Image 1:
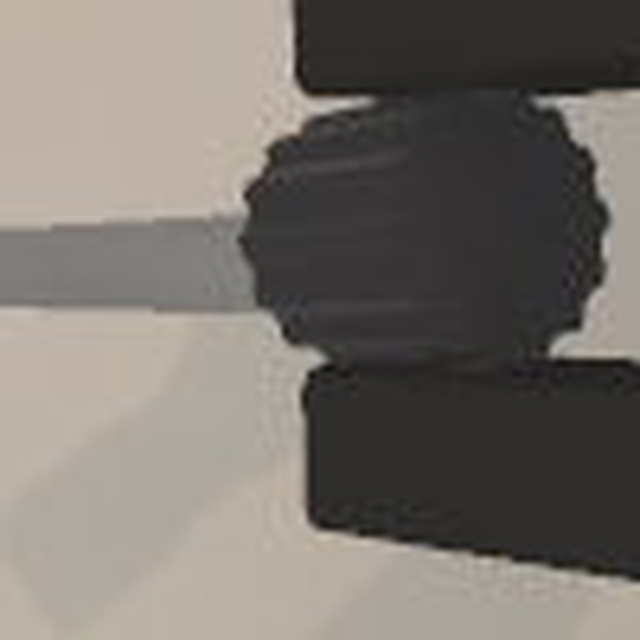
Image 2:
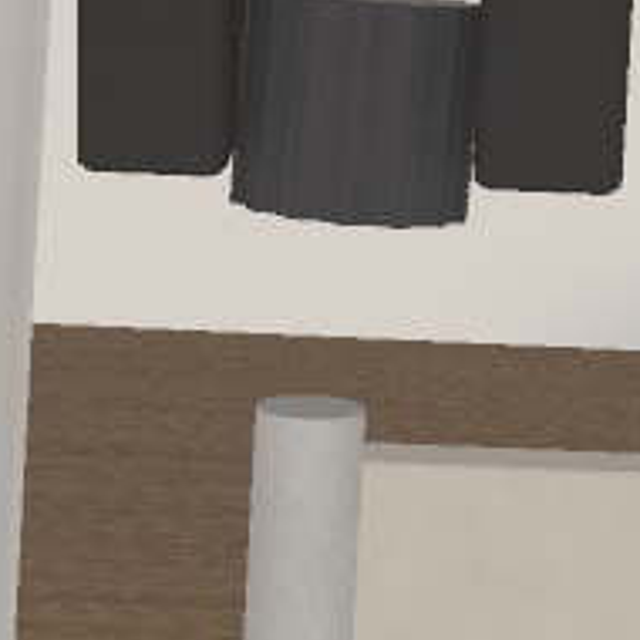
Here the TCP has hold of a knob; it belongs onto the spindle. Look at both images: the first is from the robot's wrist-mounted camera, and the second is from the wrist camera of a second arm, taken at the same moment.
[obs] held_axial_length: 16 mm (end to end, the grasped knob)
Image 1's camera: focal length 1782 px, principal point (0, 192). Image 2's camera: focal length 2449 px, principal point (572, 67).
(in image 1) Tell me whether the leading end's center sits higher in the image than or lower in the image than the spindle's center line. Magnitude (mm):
Higher, 1.7 mm
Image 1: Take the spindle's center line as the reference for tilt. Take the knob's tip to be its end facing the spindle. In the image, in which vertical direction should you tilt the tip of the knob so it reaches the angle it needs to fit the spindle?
Up
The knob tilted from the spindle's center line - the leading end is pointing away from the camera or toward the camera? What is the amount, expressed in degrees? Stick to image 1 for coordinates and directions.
0 degrees
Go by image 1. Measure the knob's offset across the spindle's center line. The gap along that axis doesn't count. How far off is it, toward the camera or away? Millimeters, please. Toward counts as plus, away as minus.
+3.5 mm
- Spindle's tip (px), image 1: (269, 263)
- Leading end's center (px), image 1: (344, 238)
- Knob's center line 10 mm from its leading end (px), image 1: (442, 229)
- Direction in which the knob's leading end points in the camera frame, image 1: [-0.44, 0.08, 0.89]
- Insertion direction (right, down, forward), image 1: [-0.45, 0.05, 0.89]
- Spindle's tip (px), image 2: (311, 407)
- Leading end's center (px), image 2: (348, 209)
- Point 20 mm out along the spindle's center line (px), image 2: (326, 127)
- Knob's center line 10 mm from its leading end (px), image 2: (361, 71)
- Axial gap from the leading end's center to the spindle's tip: 13.8 mm
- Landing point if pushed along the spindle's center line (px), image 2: (338, 397)
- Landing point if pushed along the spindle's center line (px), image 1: (230, 242)
